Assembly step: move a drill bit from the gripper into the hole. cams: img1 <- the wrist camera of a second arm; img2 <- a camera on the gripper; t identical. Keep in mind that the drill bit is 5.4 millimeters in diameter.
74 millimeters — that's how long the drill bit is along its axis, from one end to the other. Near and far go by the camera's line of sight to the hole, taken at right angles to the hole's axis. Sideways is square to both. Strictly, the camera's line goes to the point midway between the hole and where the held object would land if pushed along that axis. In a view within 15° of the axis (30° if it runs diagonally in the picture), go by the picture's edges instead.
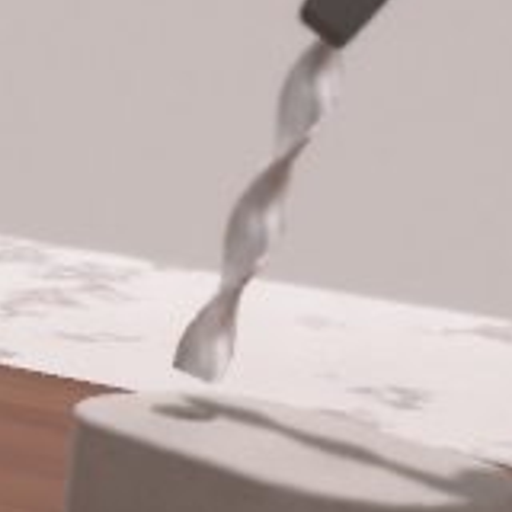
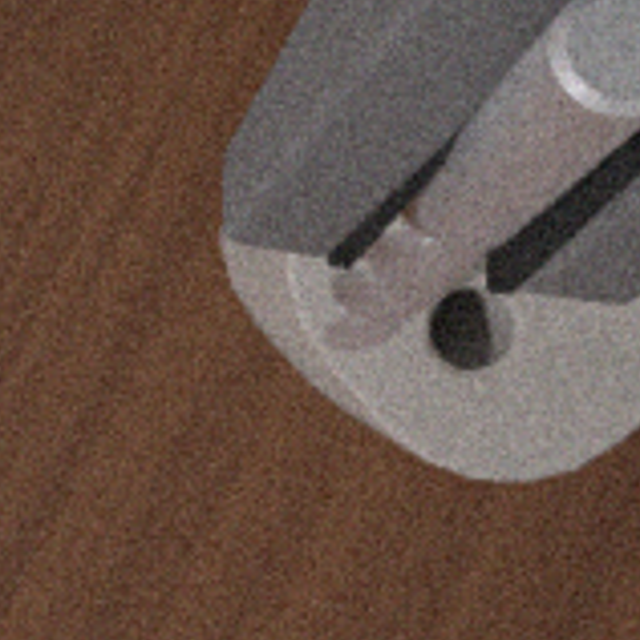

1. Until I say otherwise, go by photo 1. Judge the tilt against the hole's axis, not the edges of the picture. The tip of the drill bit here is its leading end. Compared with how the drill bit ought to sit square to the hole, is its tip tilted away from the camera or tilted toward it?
Toward it
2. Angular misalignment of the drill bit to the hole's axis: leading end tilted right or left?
Left
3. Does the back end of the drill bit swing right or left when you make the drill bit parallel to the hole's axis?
Left
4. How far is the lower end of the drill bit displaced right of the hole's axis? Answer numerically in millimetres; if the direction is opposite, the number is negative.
0.5
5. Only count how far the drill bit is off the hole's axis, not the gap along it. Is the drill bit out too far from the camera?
Yes
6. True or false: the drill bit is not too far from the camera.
False
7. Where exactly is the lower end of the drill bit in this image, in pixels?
[194, 376]
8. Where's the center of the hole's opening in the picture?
[184, 412]
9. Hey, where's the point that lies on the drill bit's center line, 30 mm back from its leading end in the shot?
[311, 89]
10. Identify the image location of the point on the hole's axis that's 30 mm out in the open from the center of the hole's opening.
[225, 91]
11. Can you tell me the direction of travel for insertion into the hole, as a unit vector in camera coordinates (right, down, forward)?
[-0.12, 0.98, 0.16]
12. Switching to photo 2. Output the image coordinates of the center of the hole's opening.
[473, 329]
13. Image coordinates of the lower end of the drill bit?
[354, 314]
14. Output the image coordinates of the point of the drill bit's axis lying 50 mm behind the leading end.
[503, 166]
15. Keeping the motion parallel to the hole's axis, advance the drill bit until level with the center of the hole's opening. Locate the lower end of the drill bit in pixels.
[346, 311]
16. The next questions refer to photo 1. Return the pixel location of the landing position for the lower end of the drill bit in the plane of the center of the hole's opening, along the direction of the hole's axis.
[192, 396]
